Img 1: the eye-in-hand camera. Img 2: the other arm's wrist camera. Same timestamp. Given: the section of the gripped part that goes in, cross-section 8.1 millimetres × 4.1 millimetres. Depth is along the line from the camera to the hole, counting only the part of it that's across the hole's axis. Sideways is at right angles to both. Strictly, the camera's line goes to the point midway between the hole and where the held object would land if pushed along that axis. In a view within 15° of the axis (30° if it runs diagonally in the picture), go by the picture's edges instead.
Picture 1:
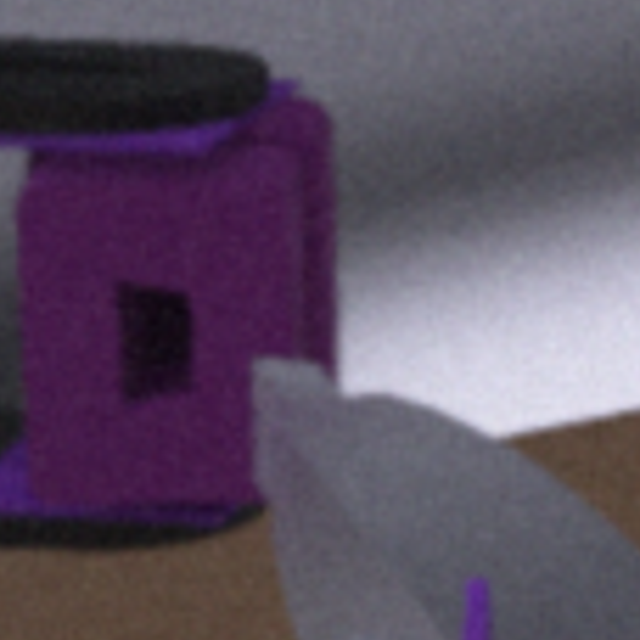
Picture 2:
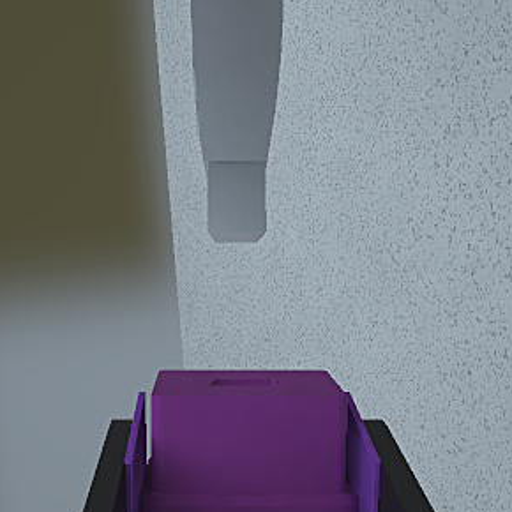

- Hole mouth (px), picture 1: (156, 345)
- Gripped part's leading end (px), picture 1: (285, 414)
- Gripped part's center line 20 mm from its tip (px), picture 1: (373, 523)
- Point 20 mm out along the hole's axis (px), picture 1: (111, 439)
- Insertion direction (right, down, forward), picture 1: [0.00, -0.20, 0.98]
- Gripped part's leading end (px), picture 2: (236, 238)
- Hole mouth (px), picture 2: (245, 382)
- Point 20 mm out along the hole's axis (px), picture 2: (245, 224)
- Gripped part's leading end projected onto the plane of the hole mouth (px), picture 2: (236, 368)
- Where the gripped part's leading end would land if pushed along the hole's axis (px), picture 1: (309, 332)
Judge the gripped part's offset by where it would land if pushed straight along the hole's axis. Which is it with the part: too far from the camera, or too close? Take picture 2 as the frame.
Too far from the camera, 11 mm.
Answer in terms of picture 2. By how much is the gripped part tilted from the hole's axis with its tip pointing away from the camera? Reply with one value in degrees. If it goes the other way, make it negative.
-19
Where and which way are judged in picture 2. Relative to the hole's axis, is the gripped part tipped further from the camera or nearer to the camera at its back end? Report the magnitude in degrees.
19 deg further
